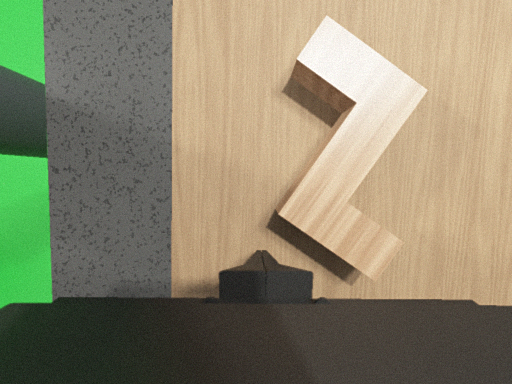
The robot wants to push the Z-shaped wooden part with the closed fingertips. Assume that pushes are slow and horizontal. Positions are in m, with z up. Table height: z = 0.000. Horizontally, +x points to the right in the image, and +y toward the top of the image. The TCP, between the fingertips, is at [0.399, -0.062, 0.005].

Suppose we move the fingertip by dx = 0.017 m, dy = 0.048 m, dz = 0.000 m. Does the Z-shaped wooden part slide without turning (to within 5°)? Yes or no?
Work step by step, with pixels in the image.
The push goes from [261, 256] to [294, 167].
In the image, it goes mostly up.
The center of mass is at [344, 154]. Projected to the push's height, it's at [340, 155].
The push's line passes left of the center of mass.
Pushing up, left of the center of mass, turns it clockwise.
Answer: No
